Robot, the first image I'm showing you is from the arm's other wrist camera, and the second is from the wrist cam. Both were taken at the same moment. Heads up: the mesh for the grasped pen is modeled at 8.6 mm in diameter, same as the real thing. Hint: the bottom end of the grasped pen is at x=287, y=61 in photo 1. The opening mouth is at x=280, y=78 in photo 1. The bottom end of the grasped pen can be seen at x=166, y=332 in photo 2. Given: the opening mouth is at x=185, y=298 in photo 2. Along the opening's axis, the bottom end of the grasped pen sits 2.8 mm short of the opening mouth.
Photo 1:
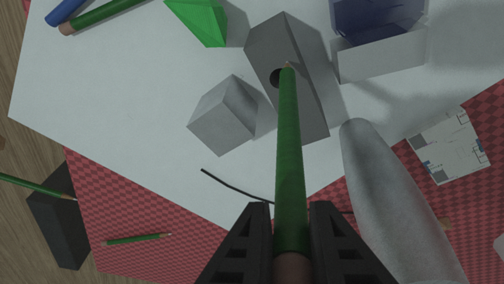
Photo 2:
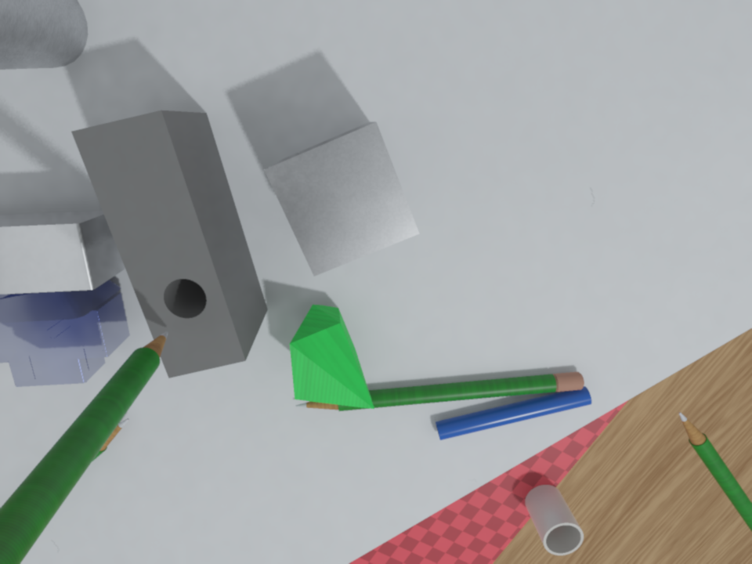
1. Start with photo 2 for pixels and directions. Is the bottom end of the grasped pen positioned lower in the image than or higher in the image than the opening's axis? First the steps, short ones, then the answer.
Leading end at x=166, y=332, opening at x=185, y=298
Gap along the axis ≈ 2.8 mm
Pushed straight in, it lands at x=169, y=329
Its miss has a component of 30.3 px toward the bottom of the picture
Scale that way ≈ 2.73 px/mm
Offset = 30.3 / 2.73 = 11.1 mm
Final answer: Lower
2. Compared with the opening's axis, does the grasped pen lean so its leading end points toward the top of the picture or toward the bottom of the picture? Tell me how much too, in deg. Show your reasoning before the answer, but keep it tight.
Leading end at x=166, y=332
50 mm back along its center line: x=102, y=415
If it were straight, that would be at x=97, y=412
The difference has a component of 2.9 px toward the bottom of the picture
At about 3.58 px/mm, that's 2.9 / 3.58 = 0.8 mm
Its back end leans asin(0.8 / 50) = 1° that way, so its leading end points toward the top of the picture
Final answer: Up, 1 deg
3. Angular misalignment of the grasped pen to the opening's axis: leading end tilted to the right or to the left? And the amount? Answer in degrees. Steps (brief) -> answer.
Leading end at x=166, y=332
50 mm back along its center line: x=102, y=415
If it were straight, that would be at x=97, y=412
The difference has a component of 4.6 px to the right
At about 4.13 px/mm, that's 4.6 / 4.13 = 1.1 mm
Its back end leans asin(1.1 / 50) = 1° that way, so its leading end points to the left
Final answer: Left, 1 deg
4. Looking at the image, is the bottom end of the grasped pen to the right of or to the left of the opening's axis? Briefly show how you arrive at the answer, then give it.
Leading end at x=166, y=332, opening at x=185, y=298
Gap along the axis ≈ 2.8 mm
Pushed straight in, it lands at x=169, y=329
Its miss has a component of 19.4 px to the left
Scale that way ≈ 2.95 px/mm
Offset = 19.4 / 2.95 = 6.6 mm
Final answer: Left
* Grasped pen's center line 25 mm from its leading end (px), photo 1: x=287, y=77
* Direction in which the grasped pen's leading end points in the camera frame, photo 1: [0.10, -0.61, 0.79]
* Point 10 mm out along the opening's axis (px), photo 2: x=175, y=309
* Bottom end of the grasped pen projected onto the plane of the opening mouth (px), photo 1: x=286, y=60
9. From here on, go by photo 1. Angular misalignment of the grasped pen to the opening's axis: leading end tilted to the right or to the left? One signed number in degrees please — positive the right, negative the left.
+1
